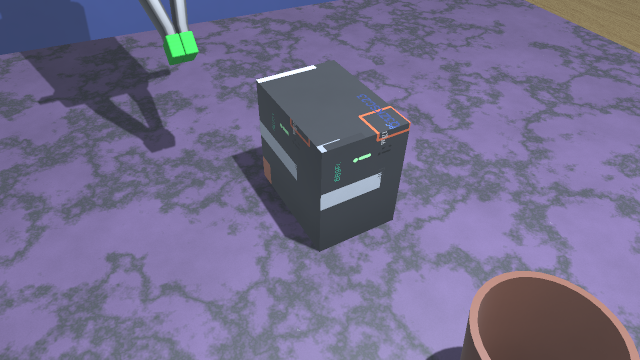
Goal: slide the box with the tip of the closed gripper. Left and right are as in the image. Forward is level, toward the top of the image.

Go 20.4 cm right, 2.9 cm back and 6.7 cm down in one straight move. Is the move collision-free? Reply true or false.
false
